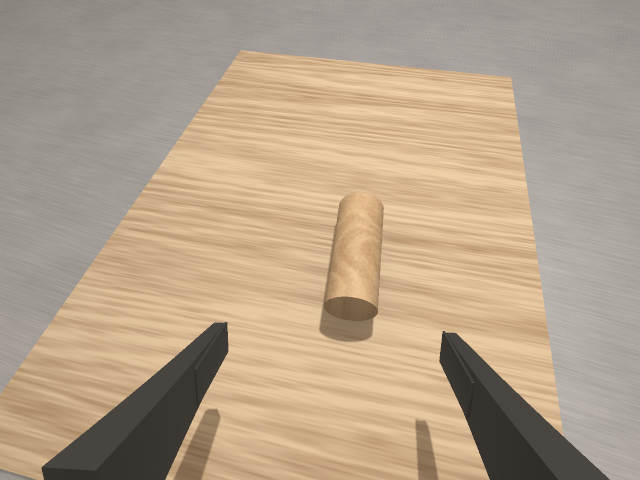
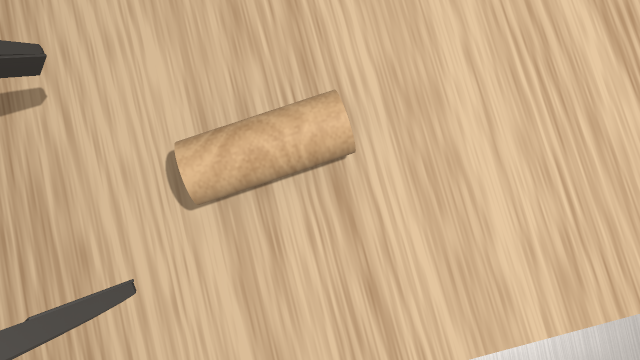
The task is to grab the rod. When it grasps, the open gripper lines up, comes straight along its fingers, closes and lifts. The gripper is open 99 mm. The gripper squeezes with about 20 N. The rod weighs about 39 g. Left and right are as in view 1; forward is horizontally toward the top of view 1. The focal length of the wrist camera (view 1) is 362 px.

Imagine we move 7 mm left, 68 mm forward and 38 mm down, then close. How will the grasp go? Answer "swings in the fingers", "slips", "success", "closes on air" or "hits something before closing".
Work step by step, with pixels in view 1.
Open fingertips: [245, 258] and [394, 264]
Their height above the table: 12 mm
Way in: clear.
The fingers overlap it by 40 mm from their tips.
Width at the pads: 33 mm
Once gripped, the pads press on it head-on.
Weight: about 39 g
Center of mass: [356, 254]
The pads can hold that.
Answer: success

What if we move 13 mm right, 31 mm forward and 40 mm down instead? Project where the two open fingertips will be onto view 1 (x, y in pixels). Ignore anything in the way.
[271, 312] and [435, 319]

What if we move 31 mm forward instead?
[236, 279] and [428, 287]

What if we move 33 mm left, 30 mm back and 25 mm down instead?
[162, 416] and [369, 428]

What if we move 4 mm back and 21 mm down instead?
[235, 359] and [431, 368]

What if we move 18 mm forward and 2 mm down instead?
[234, 303] and [432, 311]

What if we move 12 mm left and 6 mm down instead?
[207, 341] and [412, 350]
